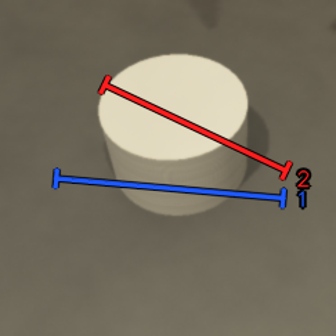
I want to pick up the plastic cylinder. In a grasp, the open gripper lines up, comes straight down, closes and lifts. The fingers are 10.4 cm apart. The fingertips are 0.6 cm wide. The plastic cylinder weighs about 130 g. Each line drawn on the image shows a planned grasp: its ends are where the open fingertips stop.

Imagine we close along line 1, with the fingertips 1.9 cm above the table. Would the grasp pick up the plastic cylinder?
No.
